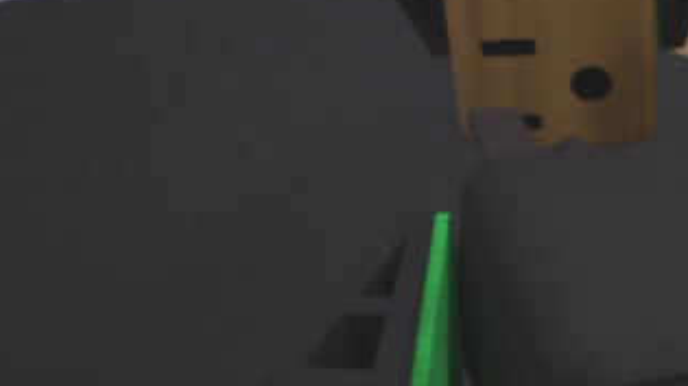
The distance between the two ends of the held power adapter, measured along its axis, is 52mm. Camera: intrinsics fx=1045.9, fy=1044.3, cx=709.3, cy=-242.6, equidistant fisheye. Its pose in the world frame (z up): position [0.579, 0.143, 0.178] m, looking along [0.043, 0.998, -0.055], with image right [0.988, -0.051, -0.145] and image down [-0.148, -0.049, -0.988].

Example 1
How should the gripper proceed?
Swing the held power adapter's tail end 18° left and 3° away from the camera, pivoting on its tip. Roll it 11° counterclockwise, as seen from its tail end. Move the held power adapter 2.7 mm right and 1.4 mm towards the camera. Then slide it straight in.

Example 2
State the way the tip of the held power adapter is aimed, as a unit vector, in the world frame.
[-0.34, 0.91, 0.26]

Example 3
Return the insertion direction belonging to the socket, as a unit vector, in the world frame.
[-0.03, 0.97, 0.24]

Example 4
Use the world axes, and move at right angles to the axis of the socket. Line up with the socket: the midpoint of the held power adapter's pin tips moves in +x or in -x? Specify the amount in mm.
+x, 3.0 mm

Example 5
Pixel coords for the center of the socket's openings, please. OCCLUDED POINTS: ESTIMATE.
(548, 85)

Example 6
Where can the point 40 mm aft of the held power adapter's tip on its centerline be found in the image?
(640, 368)

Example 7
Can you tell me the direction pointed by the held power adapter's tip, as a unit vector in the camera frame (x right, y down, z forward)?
[-0.42, -0.25, 0.87]

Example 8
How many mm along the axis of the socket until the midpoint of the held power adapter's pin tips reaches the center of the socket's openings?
13.6 mm

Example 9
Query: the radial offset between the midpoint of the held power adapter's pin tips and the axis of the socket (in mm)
3.0 mm
